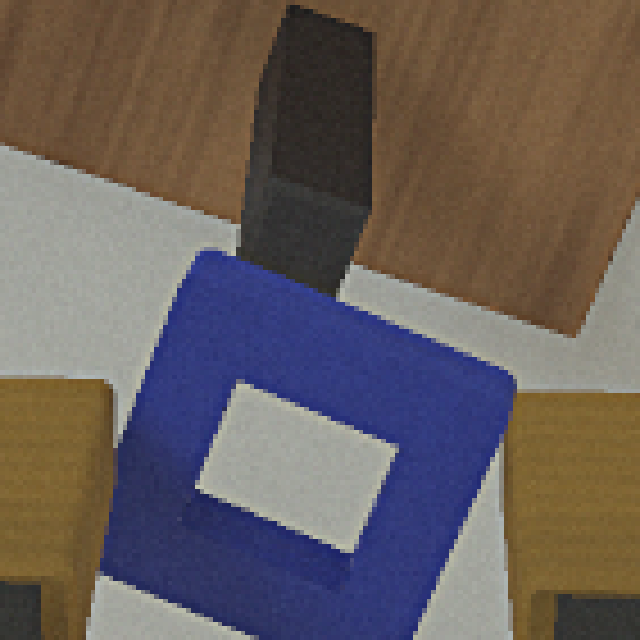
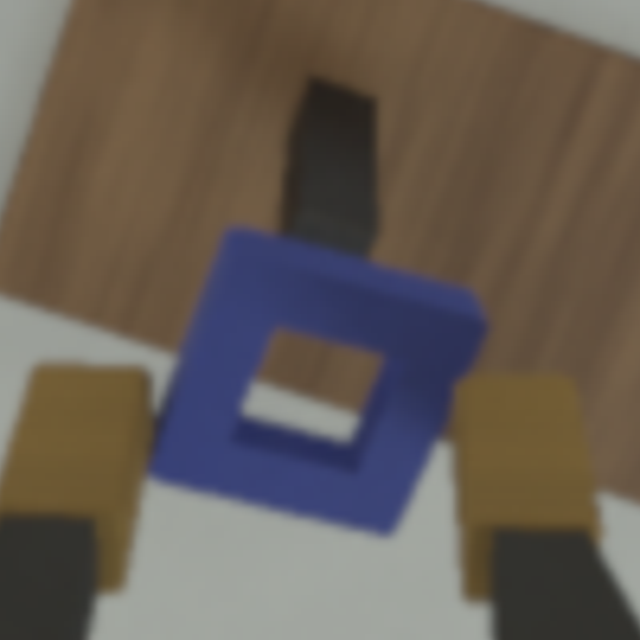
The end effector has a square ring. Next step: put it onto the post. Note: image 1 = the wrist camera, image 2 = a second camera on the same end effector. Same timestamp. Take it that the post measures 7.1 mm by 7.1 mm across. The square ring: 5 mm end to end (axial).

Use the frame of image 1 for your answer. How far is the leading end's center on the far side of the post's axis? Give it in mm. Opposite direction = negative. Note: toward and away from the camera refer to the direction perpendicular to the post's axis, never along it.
+2

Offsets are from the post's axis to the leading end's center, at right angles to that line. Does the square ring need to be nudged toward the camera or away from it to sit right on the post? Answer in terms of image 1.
Toward it

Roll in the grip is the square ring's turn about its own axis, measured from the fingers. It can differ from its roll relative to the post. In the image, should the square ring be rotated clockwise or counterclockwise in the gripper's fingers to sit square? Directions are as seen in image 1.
counterclockwise

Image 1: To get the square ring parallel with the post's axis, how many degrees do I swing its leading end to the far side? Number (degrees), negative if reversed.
-2

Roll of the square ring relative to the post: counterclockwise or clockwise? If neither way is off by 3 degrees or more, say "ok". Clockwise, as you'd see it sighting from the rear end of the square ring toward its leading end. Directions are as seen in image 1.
ok

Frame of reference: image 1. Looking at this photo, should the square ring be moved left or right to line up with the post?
It should be moved left.

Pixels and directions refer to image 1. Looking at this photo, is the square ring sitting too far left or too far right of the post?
It's sitting too far right.

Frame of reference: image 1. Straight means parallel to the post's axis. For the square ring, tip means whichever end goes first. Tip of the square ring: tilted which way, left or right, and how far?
8° to the right

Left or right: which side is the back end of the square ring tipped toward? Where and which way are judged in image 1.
Left
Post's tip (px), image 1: [302, 242]
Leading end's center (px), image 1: [302, 451]
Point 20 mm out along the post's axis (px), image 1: [291, 385]
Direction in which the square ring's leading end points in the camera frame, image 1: [0.14, -0.32, 0.94]
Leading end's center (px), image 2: [309, 369]
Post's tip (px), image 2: [325, 259]
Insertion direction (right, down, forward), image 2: [0.00, -0.37, 0.93]
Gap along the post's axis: 24 mm
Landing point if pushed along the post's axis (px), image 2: [316, 237]
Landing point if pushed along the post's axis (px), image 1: [314, 271]

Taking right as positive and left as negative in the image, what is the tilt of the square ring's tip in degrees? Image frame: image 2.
-8°

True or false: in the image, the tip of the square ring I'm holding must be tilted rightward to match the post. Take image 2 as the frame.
True

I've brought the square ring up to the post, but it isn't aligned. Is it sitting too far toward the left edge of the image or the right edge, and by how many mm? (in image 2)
The left edge, 1 mm

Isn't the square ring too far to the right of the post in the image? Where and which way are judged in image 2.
No
